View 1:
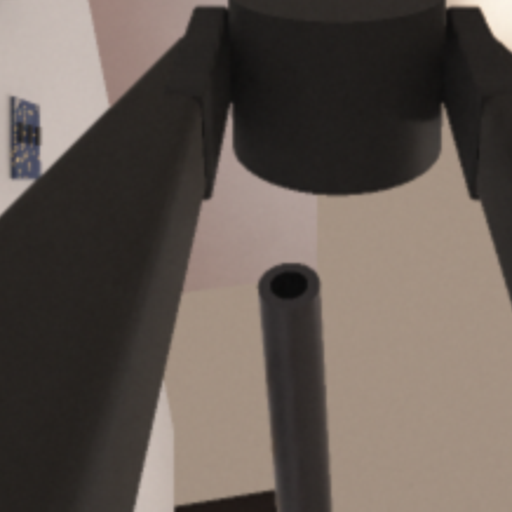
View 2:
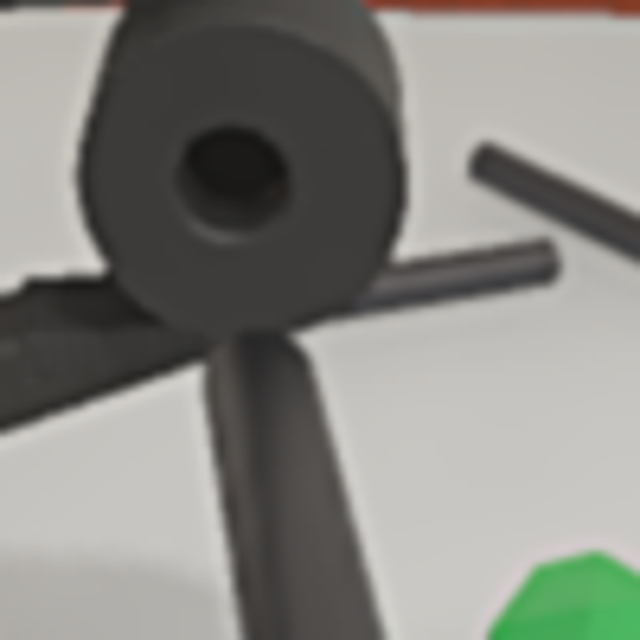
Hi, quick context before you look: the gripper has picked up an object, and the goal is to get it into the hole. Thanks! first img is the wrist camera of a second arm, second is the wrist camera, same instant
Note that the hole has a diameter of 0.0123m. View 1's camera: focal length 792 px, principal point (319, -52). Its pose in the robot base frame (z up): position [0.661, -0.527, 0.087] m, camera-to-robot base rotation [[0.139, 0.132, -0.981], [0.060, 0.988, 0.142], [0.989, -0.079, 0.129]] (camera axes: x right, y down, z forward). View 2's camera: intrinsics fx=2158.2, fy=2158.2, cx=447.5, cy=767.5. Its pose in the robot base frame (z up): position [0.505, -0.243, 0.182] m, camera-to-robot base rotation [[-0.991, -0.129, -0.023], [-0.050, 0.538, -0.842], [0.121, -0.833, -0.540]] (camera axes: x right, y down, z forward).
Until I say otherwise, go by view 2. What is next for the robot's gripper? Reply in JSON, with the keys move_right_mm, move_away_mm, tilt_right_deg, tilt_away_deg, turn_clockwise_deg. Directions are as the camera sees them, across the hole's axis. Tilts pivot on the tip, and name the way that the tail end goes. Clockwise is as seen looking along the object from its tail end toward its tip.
{"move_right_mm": -4.5, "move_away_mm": -8.9, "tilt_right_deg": -6, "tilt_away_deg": 3, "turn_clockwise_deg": 0}
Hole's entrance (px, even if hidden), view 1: (340, 144)
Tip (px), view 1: (289, 284)
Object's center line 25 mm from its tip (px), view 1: (296, 385)
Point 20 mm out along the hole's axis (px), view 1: (340, 245)
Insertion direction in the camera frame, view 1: [0.00, -0.97, -0.23]
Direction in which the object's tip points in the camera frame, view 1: [-0.04, -0.94, -0.34]
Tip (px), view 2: (259, 384)
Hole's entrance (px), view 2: (232, 183)
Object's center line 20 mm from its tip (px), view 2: (277, 470)
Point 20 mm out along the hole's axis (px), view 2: (224, 255)
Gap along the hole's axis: 30 mm
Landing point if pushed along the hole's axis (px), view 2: (267, 265)
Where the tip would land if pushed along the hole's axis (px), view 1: (286, 136)
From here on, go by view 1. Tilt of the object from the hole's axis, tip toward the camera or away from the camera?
Toward
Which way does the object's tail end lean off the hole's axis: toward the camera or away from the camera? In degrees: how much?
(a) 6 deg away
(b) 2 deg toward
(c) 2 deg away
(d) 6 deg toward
a
